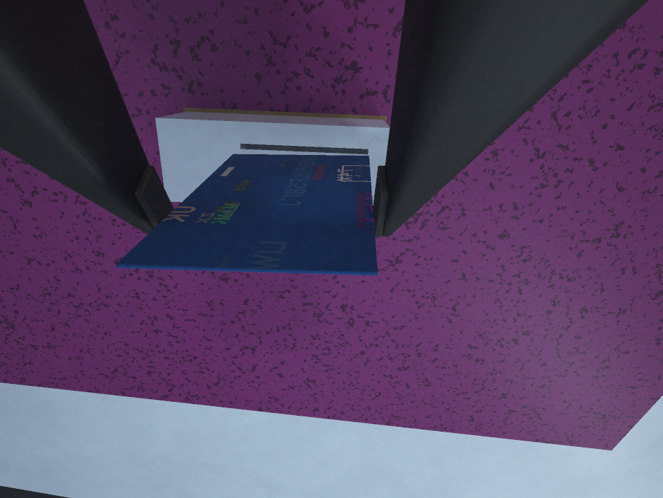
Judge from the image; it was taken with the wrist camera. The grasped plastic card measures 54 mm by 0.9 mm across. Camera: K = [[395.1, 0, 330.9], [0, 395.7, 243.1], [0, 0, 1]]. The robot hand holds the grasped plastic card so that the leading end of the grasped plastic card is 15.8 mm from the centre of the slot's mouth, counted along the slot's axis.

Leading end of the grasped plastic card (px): (300, 155)
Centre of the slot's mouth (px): (304, 149)
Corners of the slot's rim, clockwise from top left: (240, 143), (368, 149), (367, 154), (240, 149)
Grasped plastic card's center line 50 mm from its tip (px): (277, 203)
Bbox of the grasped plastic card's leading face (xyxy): [236, 153, 365, 157]
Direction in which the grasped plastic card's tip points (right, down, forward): [0.06, -0.47, 0.88]
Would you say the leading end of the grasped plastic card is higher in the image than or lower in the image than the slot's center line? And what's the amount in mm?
Lower, 0.1 mm
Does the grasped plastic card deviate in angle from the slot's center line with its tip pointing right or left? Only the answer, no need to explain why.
Right
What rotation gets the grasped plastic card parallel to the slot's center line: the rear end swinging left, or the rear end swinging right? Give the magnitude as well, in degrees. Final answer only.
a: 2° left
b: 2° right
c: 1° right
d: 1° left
b
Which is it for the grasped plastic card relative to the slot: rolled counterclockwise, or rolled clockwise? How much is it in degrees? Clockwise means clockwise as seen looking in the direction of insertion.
Counterclockwise, 2°
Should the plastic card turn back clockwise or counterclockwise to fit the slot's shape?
clockwise
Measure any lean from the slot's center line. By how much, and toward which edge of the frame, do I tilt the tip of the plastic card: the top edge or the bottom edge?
5° toward the bottom edge
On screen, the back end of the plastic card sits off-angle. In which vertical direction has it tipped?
Down
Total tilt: 6°
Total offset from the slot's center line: 0.1 mm
